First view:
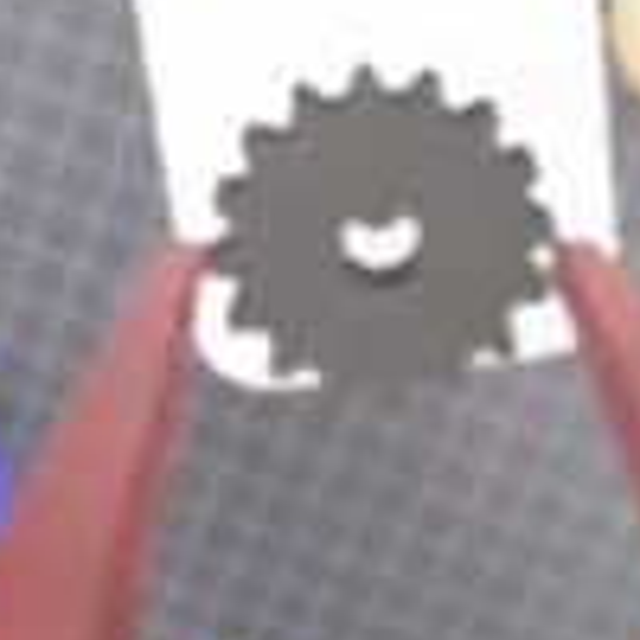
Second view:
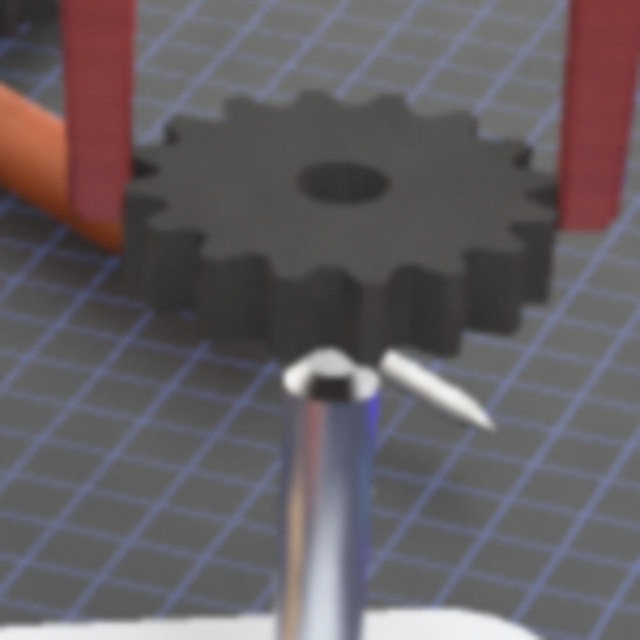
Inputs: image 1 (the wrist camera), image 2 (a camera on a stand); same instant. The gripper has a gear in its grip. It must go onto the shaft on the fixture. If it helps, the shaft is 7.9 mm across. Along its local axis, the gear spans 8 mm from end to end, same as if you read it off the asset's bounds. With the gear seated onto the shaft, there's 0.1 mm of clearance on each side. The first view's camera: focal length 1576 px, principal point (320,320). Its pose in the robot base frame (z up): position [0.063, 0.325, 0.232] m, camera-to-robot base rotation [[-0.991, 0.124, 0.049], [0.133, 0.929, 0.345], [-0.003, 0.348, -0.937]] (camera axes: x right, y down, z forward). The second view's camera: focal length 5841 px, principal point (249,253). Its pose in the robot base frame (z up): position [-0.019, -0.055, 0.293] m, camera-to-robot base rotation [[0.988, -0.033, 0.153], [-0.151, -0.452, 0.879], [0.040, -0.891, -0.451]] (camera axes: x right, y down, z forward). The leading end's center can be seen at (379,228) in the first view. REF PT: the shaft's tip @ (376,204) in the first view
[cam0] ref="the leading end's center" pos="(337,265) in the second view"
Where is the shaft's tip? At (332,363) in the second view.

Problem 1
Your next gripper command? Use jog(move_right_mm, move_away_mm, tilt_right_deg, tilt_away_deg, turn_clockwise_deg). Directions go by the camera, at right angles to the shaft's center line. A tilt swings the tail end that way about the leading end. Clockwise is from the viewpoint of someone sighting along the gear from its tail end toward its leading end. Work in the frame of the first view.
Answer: jog(0.0, 0.0, 0, 0, 0)
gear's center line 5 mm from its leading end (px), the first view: (381,242)
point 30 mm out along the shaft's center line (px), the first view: (386,292)
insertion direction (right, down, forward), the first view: [0.00, -0.35, 0.94]
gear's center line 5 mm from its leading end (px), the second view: (340,212)
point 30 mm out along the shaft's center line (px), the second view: (349,41)
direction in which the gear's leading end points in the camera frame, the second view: [-0.04, 0.89, 0.45]
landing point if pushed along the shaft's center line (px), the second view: (332,363)
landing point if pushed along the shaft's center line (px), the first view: (376,204)
